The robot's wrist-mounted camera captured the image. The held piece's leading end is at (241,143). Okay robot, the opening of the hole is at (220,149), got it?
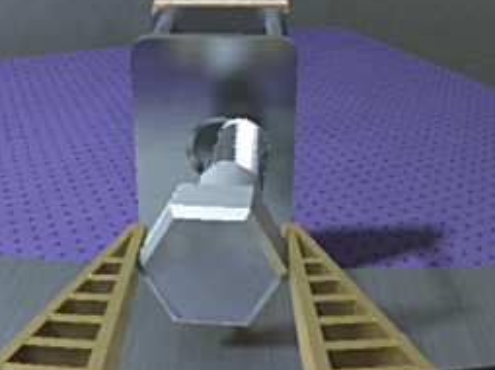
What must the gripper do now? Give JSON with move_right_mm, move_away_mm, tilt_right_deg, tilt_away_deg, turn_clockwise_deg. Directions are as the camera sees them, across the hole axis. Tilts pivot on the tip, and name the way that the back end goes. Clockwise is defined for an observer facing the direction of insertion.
{"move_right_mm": -6.5, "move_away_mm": 4.5, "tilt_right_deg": 4, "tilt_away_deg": 6, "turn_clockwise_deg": 0}
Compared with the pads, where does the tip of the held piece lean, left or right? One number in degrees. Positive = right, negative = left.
6
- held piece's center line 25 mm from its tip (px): (234,171)
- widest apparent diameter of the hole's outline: 56 px
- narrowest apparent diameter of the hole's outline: 51 px
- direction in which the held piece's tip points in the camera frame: [0.09, -0.20, 0.98]
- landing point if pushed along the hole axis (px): (241,137)
